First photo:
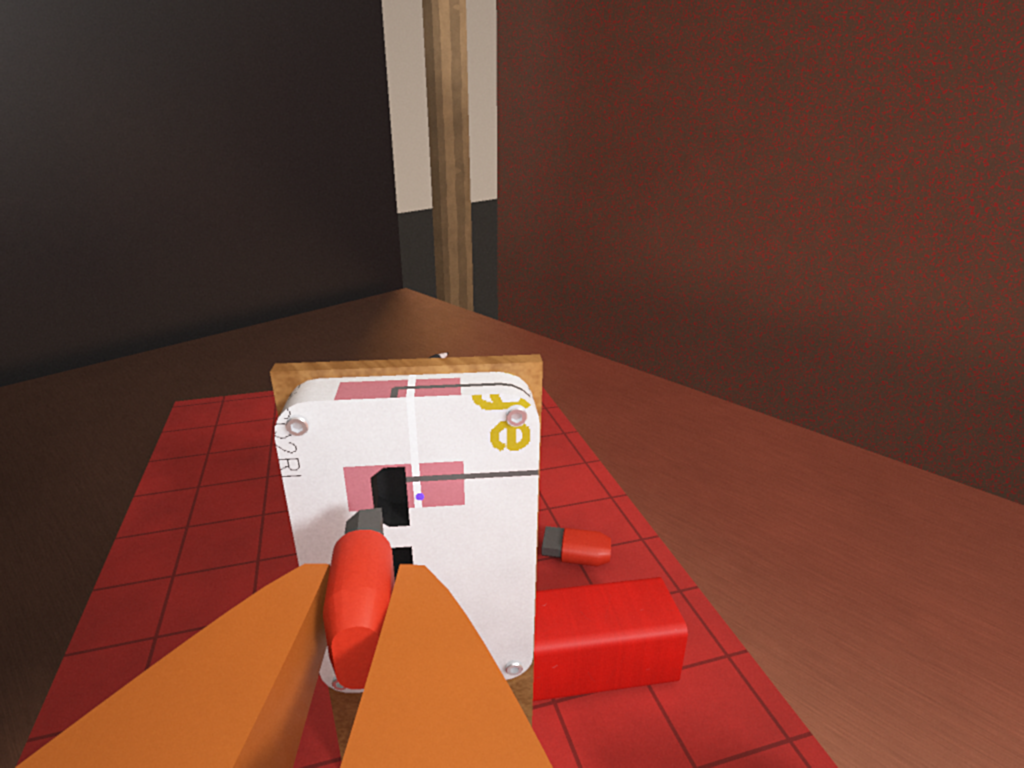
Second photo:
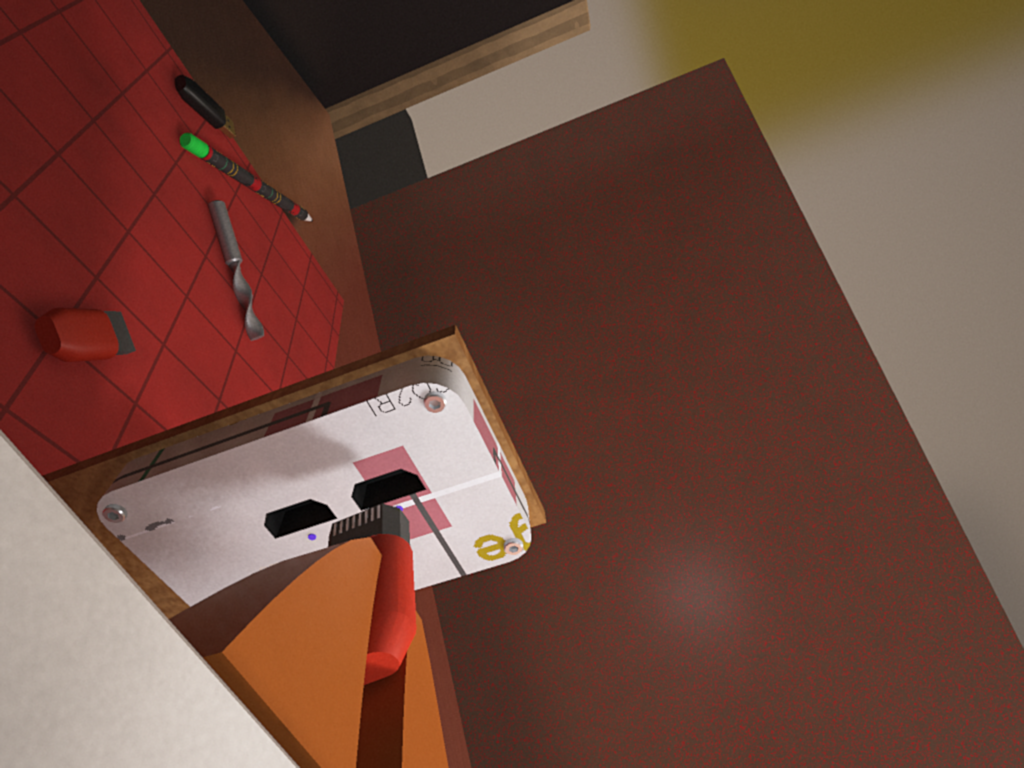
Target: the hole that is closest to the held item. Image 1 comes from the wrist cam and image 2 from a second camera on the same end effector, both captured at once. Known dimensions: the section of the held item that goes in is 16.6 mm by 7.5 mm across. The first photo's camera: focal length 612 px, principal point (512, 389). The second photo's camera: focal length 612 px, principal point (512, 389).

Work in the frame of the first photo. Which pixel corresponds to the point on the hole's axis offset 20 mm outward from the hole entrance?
(382, 554)

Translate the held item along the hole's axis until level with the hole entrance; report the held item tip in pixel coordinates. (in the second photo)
(375, 477)

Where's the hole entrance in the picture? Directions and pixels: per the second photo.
(385, 488)

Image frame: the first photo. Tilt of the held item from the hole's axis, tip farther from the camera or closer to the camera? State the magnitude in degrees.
farther, 6.1 degrees

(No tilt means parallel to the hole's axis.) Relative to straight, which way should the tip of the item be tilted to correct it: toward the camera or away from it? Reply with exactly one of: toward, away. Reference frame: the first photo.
toward

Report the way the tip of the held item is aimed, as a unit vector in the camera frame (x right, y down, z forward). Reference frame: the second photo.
[-0.17, -0.57, 0.81]

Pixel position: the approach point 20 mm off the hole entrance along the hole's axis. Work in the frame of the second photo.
(374, 553)

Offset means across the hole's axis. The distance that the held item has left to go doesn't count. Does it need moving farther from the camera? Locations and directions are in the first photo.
No.

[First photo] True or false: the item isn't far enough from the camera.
False

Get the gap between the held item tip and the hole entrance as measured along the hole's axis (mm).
15 mm

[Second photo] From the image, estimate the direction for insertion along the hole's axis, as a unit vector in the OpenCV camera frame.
[-0.06, -0.54, 0.84]

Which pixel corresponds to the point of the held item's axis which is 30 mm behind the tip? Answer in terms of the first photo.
(359, 642)

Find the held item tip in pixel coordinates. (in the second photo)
(365, 523)

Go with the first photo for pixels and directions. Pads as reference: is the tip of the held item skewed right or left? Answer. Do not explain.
left

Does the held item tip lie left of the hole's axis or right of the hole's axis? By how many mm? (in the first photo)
left, 4 mm

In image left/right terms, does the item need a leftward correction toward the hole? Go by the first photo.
No

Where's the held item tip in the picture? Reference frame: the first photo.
(366, 541)

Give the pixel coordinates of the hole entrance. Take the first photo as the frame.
(390, 497)

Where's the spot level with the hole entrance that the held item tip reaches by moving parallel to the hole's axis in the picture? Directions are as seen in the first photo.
(373, 501)

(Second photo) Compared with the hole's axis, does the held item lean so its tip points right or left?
left

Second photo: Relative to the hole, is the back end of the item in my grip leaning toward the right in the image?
Yes
